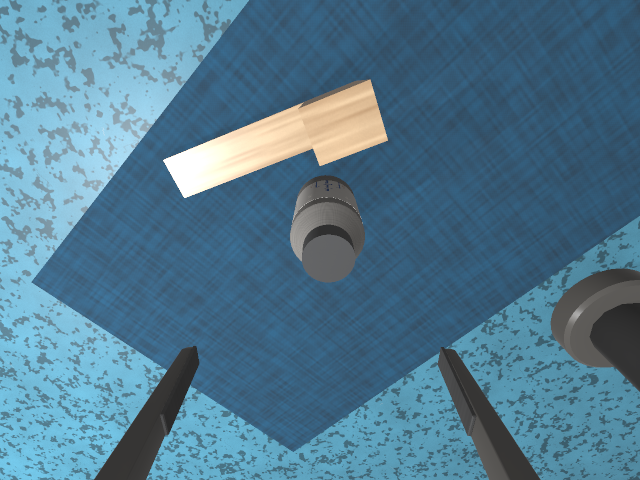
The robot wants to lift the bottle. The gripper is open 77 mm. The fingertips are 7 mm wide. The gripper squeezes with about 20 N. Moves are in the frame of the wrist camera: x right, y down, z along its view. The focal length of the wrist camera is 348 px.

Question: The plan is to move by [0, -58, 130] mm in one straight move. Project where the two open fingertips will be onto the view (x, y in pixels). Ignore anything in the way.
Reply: [263, 208] and [374, 209]

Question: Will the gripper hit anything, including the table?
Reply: No.

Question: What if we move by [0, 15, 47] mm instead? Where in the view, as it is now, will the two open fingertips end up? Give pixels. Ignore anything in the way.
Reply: [234, 353] and [403, 353]

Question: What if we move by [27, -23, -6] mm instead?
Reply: [281, 284] and [535, 285]

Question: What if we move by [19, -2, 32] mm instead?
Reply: [271, 324] and [459, 325]

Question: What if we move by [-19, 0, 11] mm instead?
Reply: [155, 344] and [375, 345]

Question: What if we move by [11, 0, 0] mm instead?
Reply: [233, 354] and [473, 355]

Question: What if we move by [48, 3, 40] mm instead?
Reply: [341, 330] and [517, 331]
